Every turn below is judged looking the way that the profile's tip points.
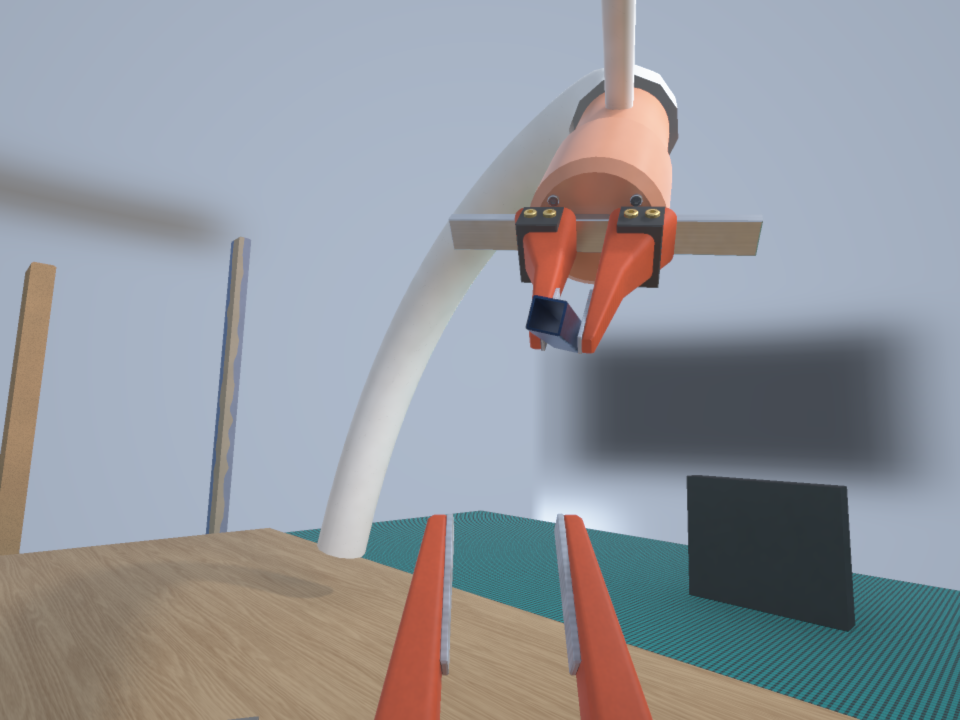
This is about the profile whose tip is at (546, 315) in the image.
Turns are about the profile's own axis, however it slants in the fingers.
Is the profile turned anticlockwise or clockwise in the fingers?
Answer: anticlockwise
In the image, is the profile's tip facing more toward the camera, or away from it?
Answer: toward
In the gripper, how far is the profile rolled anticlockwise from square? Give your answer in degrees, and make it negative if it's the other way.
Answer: 8
